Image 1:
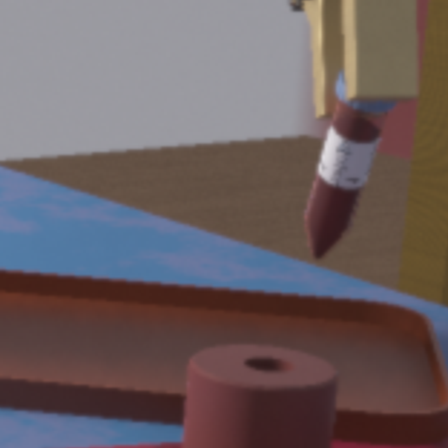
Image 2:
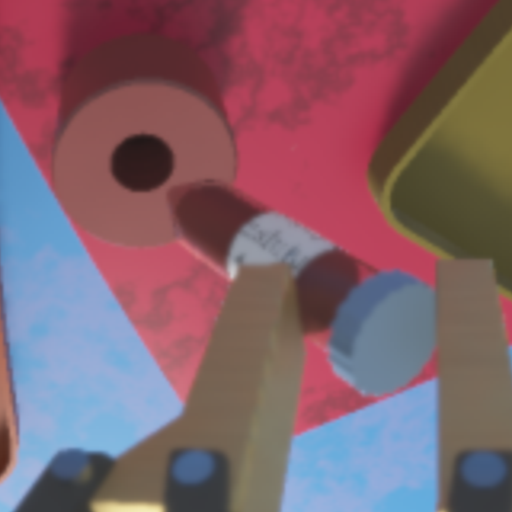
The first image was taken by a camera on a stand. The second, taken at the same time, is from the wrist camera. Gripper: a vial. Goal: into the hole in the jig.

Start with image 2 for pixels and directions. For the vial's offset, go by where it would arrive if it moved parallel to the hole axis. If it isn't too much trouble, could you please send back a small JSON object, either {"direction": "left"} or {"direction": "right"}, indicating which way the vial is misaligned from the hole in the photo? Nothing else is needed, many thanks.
{"direction": "right"}

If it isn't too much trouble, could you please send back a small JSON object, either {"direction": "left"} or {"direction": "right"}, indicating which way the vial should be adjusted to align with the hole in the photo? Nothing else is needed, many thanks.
{"direction": "left"}

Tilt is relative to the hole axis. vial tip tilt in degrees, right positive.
-25

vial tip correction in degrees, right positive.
25

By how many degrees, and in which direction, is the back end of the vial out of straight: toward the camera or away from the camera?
5°, toward the camera

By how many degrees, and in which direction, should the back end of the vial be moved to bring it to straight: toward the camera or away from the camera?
5°, away from the camera

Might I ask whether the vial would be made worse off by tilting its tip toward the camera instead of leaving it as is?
No

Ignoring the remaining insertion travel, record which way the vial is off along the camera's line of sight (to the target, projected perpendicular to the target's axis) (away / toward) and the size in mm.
Toward, 10.9 mm

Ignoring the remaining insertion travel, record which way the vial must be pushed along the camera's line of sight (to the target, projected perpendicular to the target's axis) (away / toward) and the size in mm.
Away, 10.9 mm
